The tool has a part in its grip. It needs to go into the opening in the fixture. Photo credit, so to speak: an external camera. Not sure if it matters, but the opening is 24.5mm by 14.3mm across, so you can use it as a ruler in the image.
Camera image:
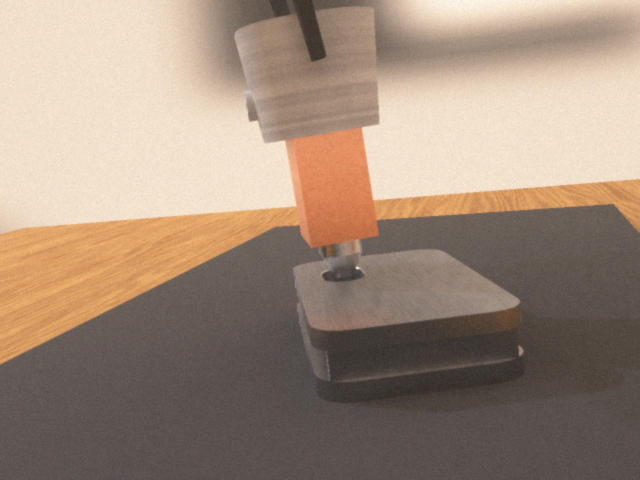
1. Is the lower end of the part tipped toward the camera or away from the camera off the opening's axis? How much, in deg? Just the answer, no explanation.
0°

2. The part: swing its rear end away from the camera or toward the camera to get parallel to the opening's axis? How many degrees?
0°

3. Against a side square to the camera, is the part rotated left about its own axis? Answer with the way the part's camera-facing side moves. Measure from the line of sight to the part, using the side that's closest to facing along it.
no

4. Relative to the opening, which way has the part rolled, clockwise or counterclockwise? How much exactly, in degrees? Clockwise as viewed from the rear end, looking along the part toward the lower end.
counterclockwise, 2°

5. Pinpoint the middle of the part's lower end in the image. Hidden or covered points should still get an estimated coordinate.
(344, 274)

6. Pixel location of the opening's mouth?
(343, 274)

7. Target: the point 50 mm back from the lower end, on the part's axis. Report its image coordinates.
(320, 132)

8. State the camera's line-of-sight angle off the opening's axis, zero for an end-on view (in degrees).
79°

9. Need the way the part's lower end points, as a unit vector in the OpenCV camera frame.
[0.16, 0.98, 0.14]

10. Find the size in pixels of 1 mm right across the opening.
2.8

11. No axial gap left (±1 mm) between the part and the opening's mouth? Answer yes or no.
yes

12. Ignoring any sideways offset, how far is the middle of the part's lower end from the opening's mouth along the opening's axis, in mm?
0.4 mm

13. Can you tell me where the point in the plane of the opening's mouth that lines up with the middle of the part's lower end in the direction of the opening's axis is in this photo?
(344, 275)
